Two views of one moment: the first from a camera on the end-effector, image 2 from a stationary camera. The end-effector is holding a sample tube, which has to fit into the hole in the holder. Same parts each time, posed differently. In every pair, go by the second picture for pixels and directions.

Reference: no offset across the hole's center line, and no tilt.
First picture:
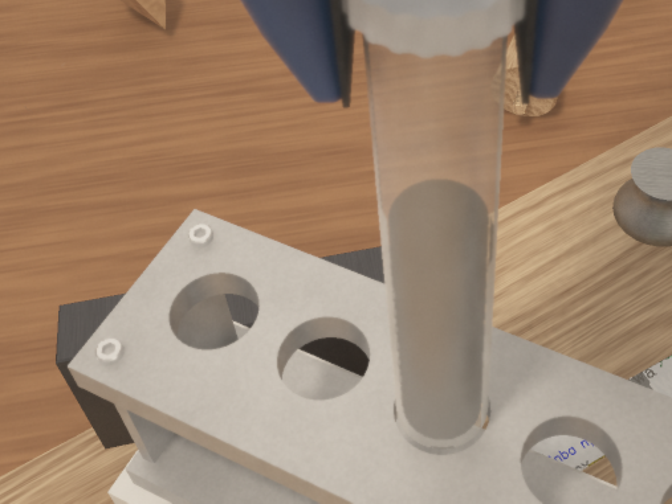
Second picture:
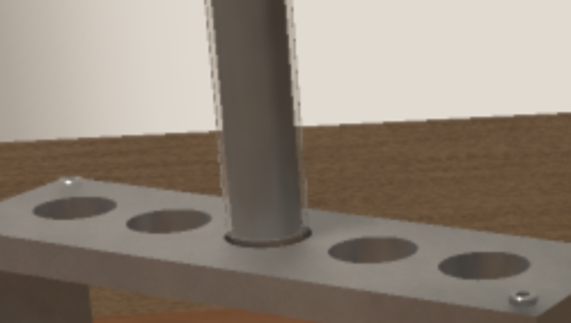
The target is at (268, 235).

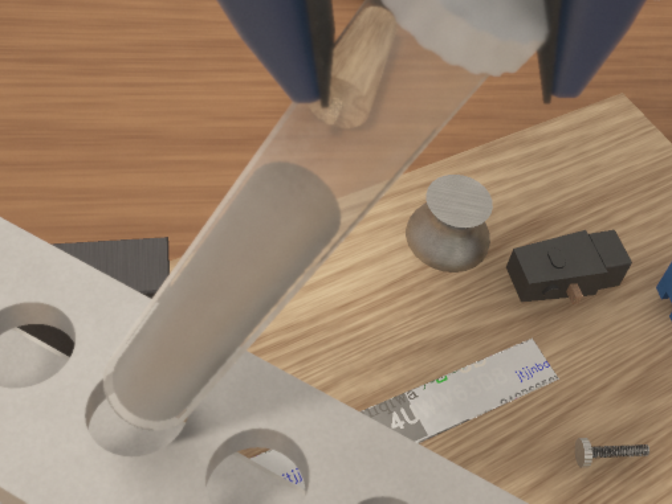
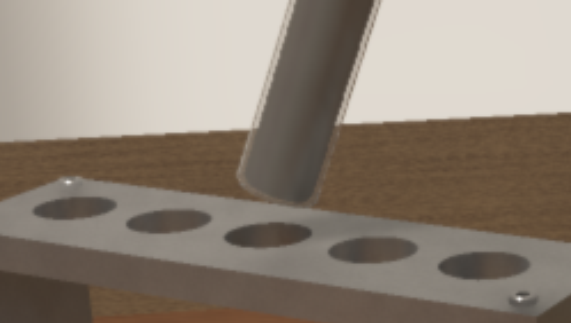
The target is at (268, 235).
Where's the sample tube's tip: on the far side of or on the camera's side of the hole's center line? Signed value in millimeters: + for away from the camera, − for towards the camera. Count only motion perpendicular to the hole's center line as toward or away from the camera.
-1

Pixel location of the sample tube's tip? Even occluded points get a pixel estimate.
(275, 192)

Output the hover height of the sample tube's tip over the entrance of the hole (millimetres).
8 mm

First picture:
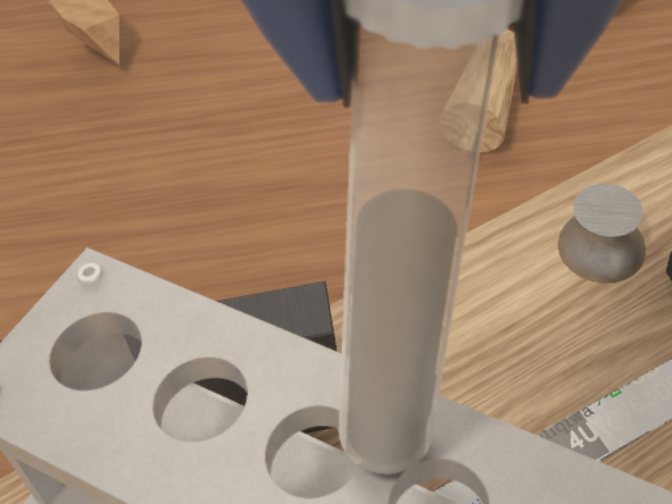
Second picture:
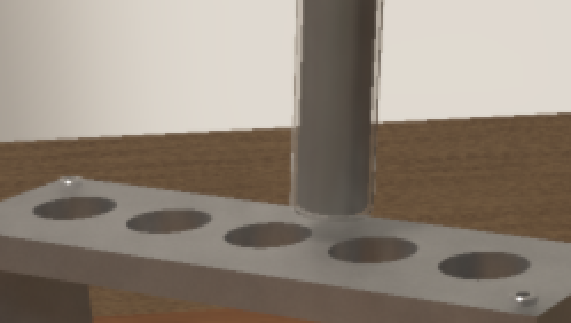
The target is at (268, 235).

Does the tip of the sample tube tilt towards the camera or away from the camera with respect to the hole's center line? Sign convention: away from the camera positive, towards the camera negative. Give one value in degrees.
0

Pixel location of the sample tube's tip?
(331, 211)

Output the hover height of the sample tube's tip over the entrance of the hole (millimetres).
4 mm

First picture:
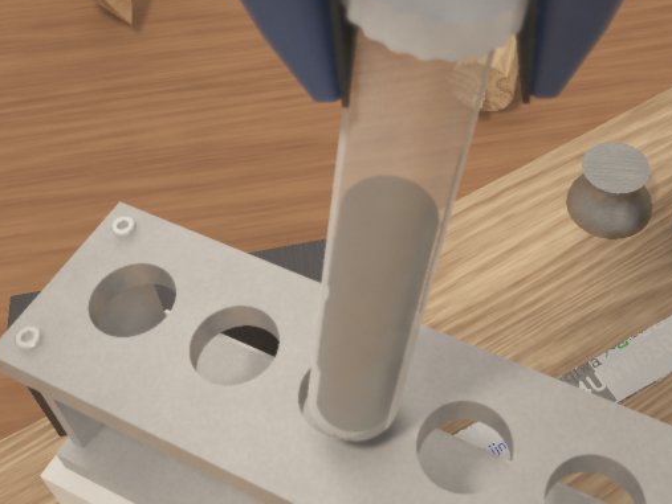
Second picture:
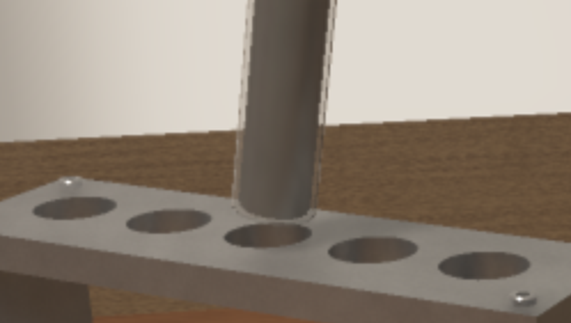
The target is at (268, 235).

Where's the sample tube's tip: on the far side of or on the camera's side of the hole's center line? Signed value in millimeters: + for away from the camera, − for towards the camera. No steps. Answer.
-4

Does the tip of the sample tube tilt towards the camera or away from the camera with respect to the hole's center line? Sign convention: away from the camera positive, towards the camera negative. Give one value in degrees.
+2

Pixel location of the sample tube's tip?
(273, 213)

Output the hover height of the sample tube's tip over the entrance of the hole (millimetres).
5 mm

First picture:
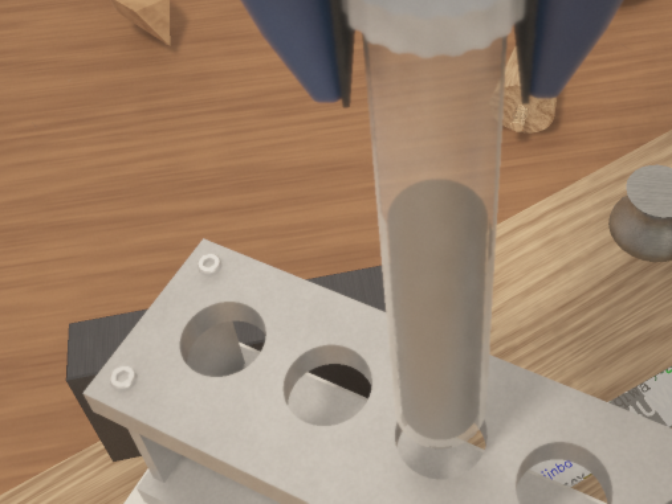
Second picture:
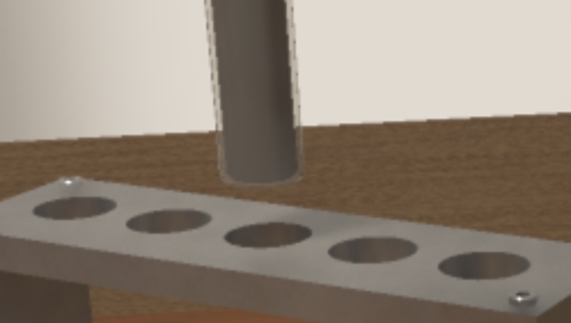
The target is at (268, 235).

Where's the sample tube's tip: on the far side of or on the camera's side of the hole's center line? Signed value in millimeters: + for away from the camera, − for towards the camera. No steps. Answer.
0

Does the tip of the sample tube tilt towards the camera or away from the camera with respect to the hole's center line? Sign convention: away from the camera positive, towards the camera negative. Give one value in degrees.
0

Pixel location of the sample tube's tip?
(262, 179)

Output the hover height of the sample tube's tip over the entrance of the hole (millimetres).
11 mm
